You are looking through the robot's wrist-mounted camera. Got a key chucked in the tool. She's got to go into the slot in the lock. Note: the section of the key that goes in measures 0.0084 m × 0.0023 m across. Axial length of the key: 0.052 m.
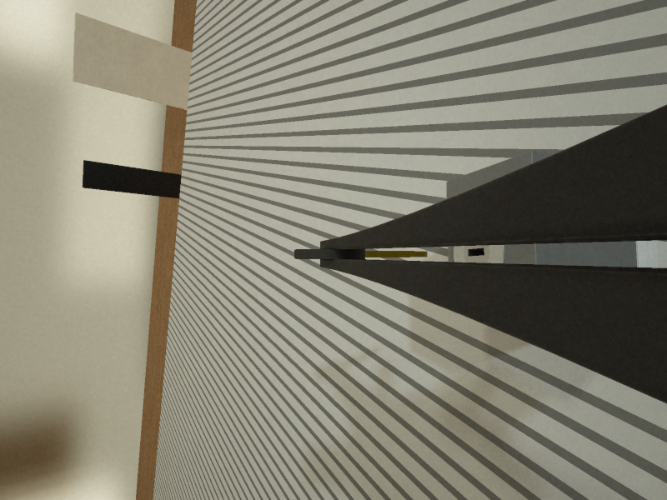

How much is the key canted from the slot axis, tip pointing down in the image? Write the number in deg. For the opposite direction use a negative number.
-1
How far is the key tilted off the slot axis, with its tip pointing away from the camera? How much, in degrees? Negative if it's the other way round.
-3
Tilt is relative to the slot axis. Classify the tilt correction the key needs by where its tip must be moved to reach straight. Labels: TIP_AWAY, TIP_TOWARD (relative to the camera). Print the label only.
TIP_AWAY
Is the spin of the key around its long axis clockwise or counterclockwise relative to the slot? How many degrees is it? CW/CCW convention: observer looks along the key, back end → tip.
3 degrees clockwise
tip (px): x=425, y=254
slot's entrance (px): x=476, y=252
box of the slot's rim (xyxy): [468, 247, 484, 256]
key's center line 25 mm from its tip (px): x=367, y=254
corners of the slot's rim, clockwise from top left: x=468, y=249, x=484, y=247, x=484, y=255, x=468, y=256
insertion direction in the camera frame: [0.92, 0.01, 0.38]
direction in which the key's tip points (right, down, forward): [0.94, 0.00, 0.34]
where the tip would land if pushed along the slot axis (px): x=476, y=254
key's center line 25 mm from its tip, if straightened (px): x=368, y=253
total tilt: 3 degrees
